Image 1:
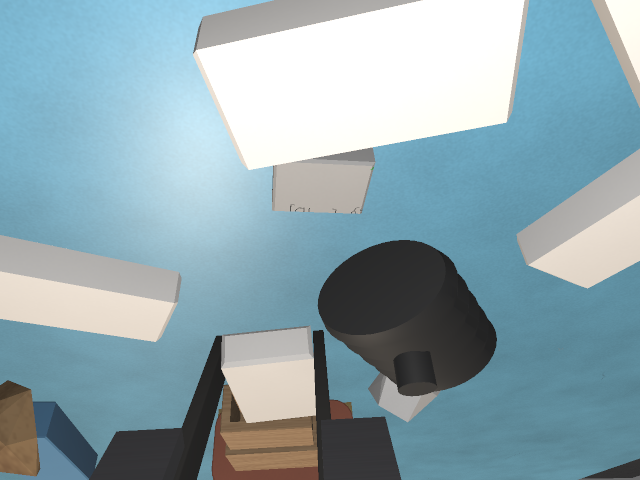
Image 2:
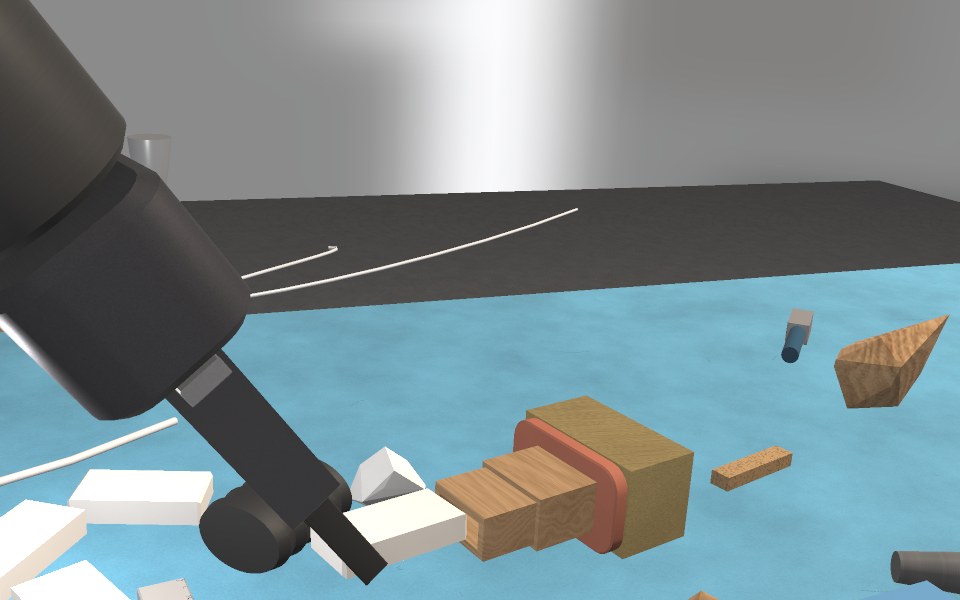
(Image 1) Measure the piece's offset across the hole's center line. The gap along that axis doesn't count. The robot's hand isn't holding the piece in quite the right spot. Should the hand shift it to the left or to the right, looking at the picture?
It should shift it to the left.

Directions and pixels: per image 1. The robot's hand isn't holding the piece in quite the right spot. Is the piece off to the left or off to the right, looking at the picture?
It's off to the right.

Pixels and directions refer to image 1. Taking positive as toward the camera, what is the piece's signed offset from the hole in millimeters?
+2.2 mm

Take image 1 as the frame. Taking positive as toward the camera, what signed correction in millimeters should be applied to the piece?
-2.2 mm

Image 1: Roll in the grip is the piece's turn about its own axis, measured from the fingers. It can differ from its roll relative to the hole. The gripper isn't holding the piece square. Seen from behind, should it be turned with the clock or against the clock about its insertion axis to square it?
It should be turned with the clock.

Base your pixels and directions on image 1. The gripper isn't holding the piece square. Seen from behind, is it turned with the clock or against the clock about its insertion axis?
It's turned against the clock.

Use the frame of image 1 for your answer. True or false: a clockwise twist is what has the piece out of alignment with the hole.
False

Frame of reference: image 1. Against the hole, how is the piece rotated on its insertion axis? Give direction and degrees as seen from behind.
Anticlockwise 3°
